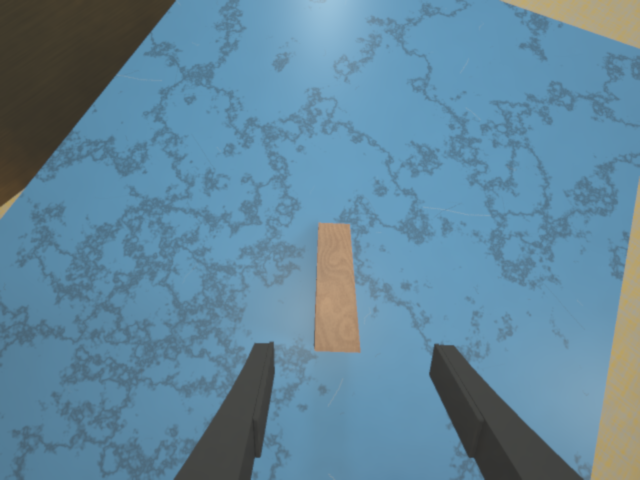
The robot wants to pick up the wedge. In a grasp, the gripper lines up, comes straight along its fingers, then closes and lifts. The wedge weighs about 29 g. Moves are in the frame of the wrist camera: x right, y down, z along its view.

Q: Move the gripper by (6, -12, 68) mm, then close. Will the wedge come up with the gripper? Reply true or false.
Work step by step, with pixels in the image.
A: Open fingertips: (300, 294) and (400, 296)
Their height above the table: 15 mm
Way in: clear.
The fingers overlap it by 45 mm from their tips.
Width at the pads: 21 mm
Once gripped, the pads press on it head-on.
Weight: about 29 g
Center of mass: (333, 297)
The pads can hold that.
Answer: true
